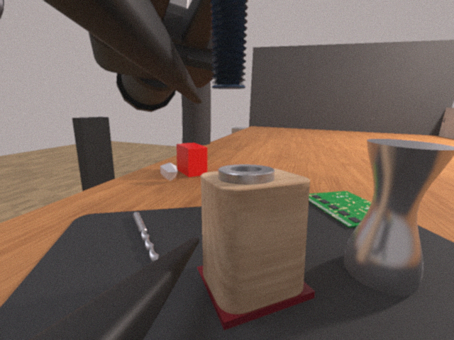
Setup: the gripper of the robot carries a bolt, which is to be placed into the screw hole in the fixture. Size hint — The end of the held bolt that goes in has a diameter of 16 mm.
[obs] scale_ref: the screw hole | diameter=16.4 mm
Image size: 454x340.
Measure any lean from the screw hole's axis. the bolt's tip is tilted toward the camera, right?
no
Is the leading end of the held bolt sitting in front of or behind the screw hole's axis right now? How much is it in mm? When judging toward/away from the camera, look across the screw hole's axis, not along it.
Hard to tell from this view: somewhere between 10.0 mm in front and 3.0 mm behind. A closer look or another angle would help.
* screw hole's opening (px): [246, 168]
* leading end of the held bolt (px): [228, 88]
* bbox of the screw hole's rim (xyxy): [230, 166, 262, 171]
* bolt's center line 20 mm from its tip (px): [228, 39]
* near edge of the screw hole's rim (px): [246, 171]
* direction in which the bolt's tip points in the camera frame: [0.00, 0.96, 0.29]
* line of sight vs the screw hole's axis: 80°
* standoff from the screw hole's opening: 38.3 mm
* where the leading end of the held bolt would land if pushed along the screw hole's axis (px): [228, 170]
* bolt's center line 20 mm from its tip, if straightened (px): [228, 41]
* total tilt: 6°
